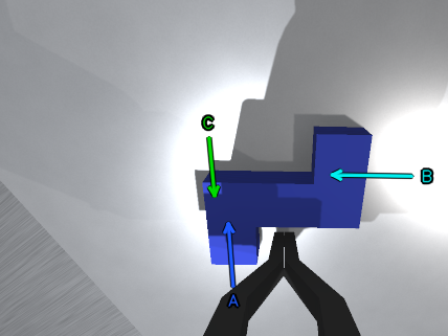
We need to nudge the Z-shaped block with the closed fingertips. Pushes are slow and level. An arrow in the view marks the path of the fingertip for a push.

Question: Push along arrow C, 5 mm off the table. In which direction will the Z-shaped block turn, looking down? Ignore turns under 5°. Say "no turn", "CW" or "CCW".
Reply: CCW
